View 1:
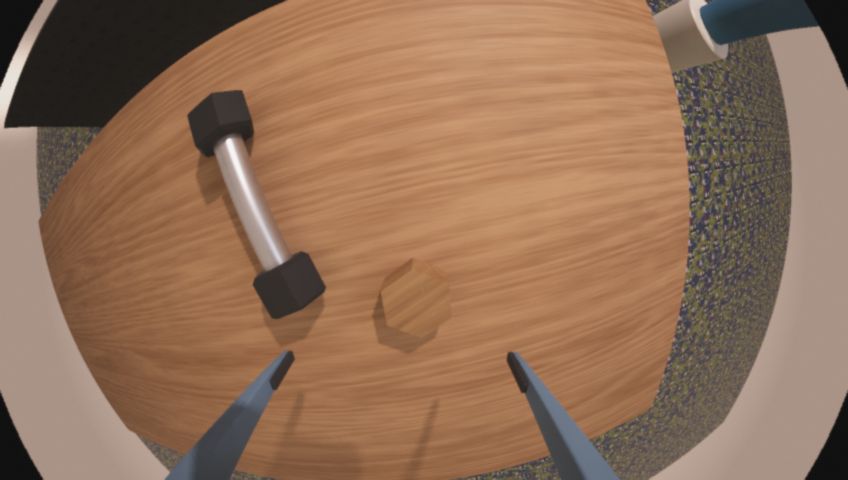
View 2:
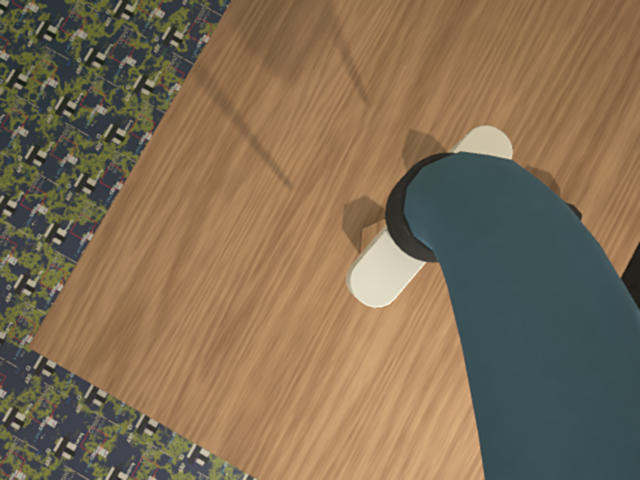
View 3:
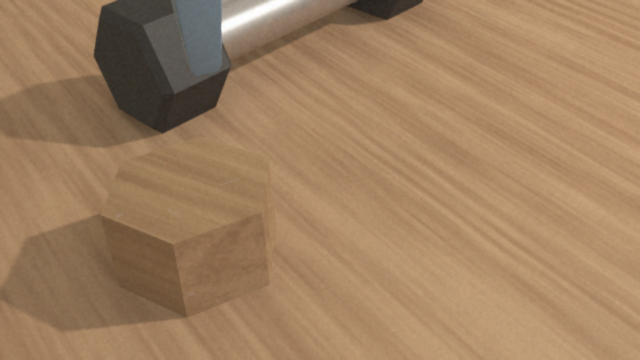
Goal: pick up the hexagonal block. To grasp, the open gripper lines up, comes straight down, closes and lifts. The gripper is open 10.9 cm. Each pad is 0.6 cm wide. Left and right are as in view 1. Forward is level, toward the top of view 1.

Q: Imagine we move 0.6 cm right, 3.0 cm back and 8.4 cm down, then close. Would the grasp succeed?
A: No.

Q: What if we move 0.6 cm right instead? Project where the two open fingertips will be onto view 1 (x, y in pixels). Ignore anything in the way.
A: (304, 356) and (517, 354)

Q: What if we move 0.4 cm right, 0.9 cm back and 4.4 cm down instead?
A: (325, 327) and (491, 326)
